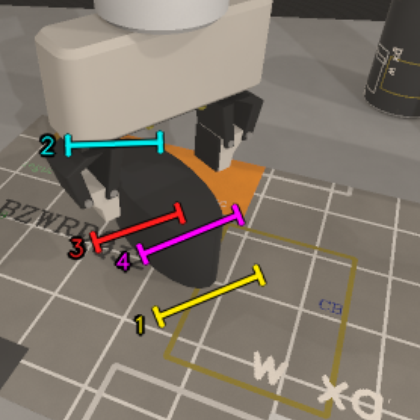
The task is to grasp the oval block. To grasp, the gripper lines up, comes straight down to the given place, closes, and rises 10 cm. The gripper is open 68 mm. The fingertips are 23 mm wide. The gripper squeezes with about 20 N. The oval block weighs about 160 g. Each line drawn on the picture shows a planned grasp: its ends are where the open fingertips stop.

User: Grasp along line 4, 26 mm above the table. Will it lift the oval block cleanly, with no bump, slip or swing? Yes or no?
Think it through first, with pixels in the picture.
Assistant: Open fingertips: [142, 254] and [238, 214]
Way in: clear.
The fingers overlap it by 17 mm from their tips.
Width at the pads: 42 mm
Once gripped, the pads press on it about 10° from head-on.
Weight: about 160 g
Center of mass: [161, 208], 33 mm horizontally from the middle of where it's gripped
The pads can hold that.
Answer: Yes
